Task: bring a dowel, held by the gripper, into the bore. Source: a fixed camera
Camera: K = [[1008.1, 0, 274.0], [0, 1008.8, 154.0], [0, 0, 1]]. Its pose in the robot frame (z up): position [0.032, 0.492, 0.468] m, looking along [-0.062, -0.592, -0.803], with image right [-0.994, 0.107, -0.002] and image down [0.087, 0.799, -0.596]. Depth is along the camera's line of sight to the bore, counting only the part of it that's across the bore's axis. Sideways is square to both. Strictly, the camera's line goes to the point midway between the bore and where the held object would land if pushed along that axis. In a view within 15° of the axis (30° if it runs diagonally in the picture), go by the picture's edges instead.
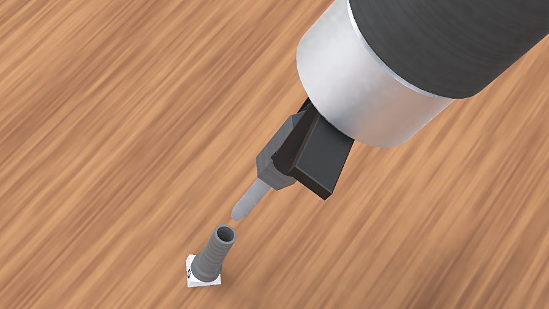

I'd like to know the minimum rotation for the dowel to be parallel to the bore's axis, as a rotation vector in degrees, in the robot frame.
[3, 6, 1]
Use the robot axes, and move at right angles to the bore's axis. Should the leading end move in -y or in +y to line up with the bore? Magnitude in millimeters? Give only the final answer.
0.0 mm
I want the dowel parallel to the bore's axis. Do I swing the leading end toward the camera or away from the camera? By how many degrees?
0°
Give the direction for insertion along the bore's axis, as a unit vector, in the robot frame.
[0.35, 0.00, -0.94]
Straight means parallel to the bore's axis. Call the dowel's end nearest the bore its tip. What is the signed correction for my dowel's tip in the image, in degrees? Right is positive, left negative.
7°
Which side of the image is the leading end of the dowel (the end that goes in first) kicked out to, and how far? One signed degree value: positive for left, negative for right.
7°
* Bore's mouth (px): [225, 234]
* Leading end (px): [235, 216]
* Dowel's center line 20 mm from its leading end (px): [253, 196]
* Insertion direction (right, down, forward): [-0.34, 0.59, 0.73]
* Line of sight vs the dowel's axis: 39°
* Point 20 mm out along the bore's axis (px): [238, 212]
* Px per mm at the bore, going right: 2.0
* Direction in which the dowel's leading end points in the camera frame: [-0.44, 0.52, 0.73]
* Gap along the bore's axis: 16.4 mm
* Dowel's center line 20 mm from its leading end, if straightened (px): [249, 193]
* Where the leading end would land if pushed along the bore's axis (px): [225, 234]
